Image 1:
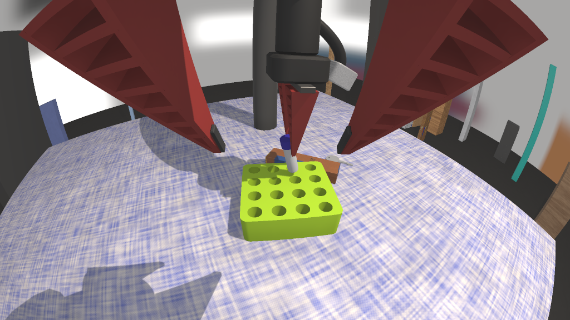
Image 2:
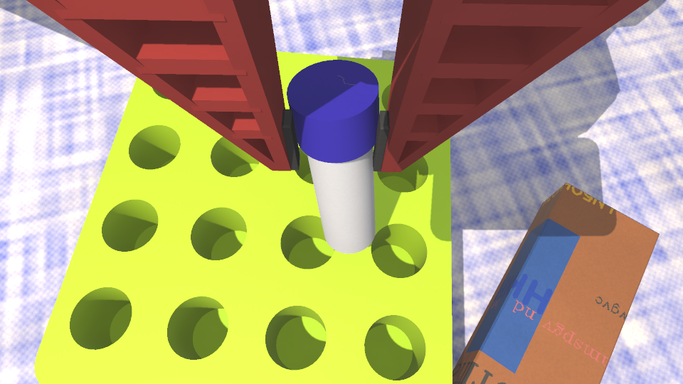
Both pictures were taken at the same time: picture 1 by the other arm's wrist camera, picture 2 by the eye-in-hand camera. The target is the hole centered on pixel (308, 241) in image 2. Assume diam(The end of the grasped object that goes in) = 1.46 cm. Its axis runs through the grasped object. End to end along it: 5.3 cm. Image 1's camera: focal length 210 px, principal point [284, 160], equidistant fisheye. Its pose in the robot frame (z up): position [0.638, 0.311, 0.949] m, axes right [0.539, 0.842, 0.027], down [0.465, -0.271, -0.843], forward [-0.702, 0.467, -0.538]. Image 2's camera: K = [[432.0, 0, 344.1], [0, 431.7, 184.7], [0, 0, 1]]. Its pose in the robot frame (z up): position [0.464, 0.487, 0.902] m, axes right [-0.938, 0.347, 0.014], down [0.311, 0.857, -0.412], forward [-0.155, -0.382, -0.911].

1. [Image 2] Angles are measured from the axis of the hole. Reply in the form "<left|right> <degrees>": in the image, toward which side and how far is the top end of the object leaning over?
left 4

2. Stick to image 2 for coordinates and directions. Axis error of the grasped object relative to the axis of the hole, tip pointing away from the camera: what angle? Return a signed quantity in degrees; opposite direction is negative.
-13

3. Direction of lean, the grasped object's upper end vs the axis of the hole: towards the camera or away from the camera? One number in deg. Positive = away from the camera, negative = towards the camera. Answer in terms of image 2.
13
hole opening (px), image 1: [295, 179]
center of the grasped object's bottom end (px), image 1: [293, 169]
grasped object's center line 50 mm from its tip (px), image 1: [287, 140]
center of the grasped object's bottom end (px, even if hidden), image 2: [349, 232]
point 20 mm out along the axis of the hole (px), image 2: [303, 219]
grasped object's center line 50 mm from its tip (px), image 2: [333, 99]
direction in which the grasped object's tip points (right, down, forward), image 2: [0.07, 0.61, 0.79]
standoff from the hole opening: 8.6 mm
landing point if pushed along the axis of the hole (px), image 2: [349, 241]
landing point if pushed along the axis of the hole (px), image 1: [292, 174]

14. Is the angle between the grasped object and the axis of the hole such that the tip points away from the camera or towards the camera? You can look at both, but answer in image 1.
away
